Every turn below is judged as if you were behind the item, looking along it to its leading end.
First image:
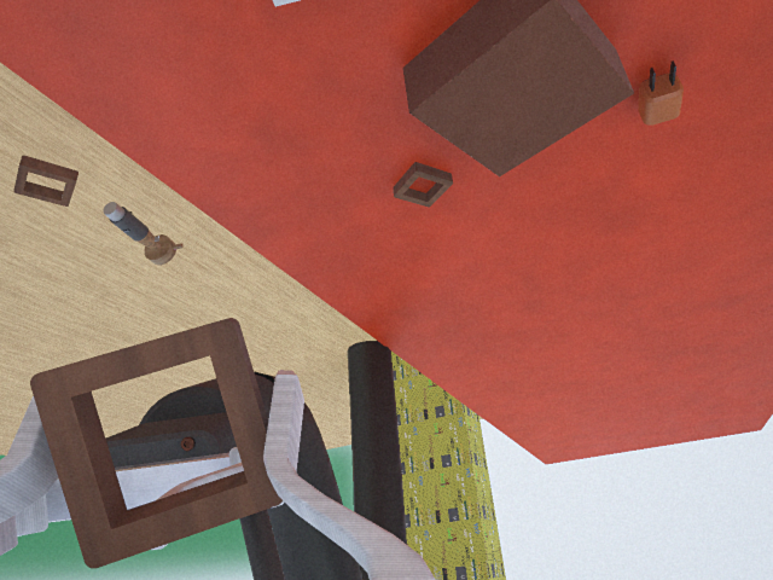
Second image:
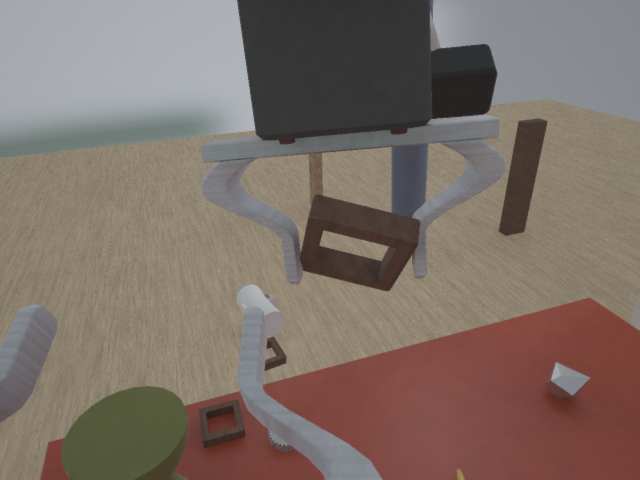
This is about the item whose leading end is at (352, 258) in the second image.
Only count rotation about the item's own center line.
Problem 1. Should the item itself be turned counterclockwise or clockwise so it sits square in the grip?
clockwise

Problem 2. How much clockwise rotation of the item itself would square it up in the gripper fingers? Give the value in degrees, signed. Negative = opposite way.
17
